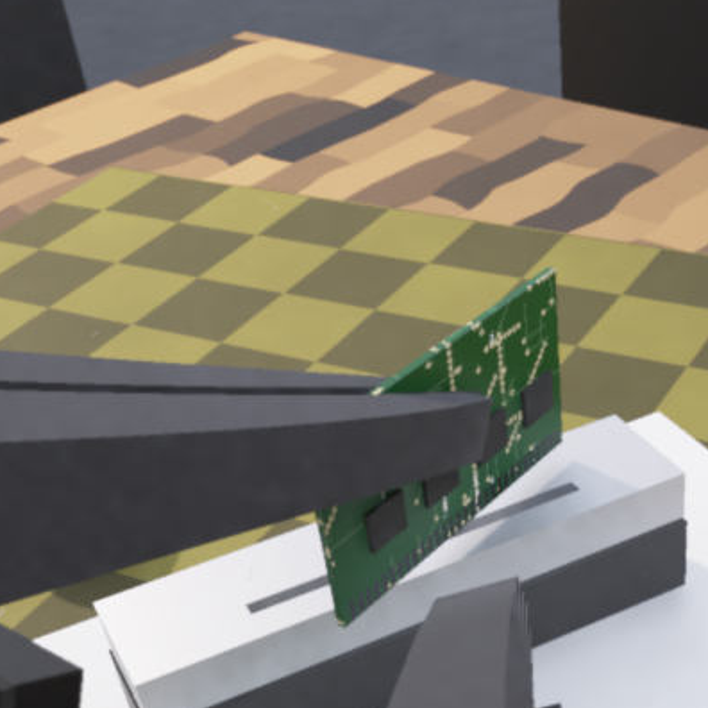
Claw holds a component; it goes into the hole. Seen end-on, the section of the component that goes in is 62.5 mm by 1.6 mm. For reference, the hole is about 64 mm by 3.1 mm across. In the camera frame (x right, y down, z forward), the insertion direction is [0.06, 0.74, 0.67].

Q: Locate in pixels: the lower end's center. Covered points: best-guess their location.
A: (459, 526)

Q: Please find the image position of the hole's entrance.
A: (419, 544)

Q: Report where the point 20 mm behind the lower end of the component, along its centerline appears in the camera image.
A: (448, 428)

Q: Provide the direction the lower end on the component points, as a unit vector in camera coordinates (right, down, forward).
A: [0.06, 0.74, 0.67]

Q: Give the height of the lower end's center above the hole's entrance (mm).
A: 2.8

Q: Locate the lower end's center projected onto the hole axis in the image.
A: (417, 532)

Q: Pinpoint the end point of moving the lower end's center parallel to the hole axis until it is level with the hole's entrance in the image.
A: (460, 539)

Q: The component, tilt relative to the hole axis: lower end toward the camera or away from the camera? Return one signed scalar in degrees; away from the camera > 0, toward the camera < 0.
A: 0

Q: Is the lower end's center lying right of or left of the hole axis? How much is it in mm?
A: 7.2 mm right

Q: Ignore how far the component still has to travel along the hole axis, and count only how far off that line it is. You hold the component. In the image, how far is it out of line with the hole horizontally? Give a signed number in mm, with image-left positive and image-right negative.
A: -7.2 mm

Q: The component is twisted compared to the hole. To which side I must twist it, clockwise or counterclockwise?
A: Clockwise

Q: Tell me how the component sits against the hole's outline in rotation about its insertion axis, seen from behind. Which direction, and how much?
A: Counterclockwise, 25 degrees
